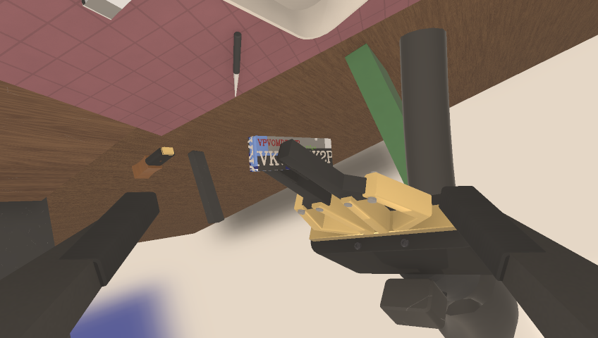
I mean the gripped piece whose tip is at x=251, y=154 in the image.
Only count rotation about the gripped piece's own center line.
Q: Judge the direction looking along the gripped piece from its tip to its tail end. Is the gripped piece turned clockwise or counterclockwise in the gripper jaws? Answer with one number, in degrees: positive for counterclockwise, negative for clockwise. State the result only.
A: -9
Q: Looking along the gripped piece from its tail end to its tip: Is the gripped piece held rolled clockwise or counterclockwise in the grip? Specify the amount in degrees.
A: 9° counterclockwise
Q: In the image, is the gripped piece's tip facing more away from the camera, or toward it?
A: Toward
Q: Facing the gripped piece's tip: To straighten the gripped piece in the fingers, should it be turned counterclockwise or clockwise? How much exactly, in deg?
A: 9° counterclockwise
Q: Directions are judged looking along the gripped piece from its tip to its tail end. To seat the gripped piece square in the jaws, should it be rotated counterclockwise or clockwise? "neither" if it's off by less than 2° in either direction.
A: Counterclockwise
